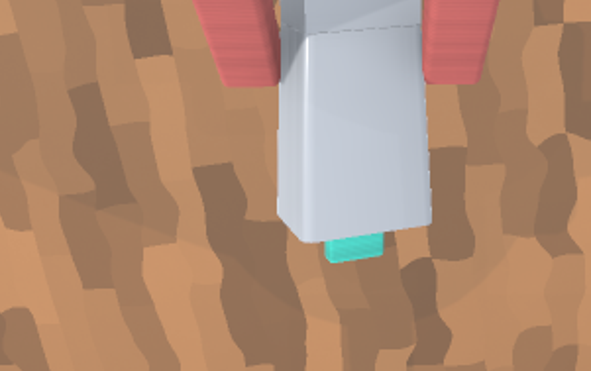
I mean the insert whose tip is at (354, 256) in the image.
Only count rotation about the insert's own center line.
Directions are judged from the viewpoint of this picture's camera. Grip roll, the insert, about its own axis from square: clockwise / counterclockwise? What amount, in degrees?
Counterclockwise, 21°

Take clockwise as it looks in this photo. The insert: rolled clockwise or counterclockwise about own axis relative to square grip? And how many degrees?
Counterclockwise, 21°

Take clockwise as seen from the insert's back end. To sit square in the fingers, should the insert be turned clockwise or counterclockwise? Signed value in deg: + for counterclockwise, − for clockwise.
-21

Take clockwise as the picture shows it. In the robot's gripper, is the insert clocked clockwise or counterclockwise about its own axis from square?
Counterclockwise
